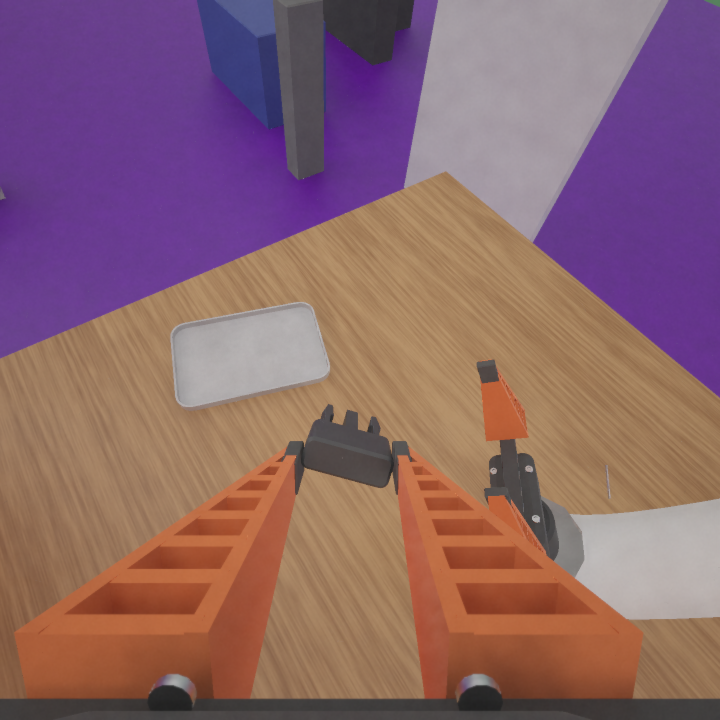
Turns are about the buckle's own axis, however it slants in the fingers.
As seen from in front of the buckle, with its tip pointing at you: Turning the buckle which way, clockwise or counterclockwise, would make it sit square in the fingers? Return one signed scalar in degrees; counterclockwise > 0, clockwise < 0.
-16
